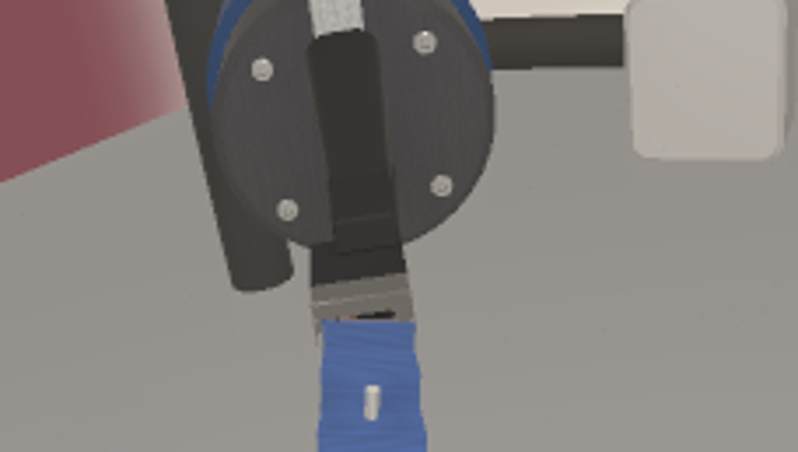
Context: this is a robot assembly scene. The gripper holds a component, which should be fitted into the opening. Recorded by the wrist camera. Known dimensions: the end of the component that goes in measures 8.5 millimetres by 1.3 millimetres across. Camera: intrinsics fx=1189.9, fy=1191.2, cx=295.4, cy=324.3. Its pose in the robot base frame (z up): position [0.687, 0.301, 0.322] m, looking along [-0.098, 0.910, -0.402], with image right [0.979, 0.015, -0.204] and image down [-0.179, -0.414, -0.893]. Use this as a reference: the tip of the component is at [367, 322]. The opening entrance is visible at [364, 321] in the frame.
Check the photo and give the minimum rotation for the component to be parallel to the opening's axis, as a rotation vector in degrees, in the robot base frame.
[0, 0, 2]

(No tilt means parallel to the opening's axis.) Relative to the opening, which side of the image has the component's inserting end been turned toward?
Right

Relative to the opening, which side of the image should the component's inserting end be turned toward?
Left

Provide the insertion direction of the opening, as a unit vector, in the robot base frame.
[0.00, 1.00, 0.05]

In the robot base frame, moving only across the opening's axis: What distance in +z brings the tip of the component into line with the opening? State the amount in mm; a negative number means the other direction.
-4.7

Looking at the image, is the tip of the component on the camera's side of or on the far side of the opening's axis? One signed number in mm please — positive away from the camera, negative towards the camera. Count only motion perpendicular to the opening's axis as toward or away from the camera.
-4.8

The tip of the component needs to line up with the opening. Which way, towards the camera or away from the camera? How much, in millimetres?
Away, 4.8 mm

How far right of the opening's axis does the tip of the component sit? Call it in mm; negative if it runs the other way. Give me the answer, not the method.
0.6
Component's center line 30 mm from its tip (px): [370, 434]
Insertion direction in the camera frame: [0.00, -0.46, 0.89]
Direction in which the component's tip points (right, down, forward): [0.04, -0.47, 0.88]
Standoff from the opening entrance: 9.6 mm
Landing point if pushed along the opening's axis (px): [364, 293]
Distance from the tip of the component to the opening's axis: 4.8 mm
